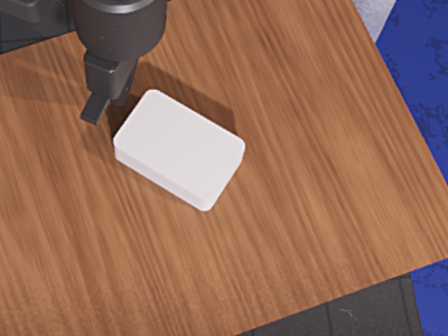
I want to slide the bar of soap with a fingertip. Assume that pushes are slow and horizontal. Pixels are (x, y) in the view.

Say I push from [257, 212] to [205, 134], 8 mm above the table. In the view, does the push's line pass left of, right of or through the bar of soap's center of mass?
Right of it

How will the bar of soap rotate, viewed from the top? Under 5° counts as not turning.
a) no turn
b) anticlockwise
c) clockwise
b
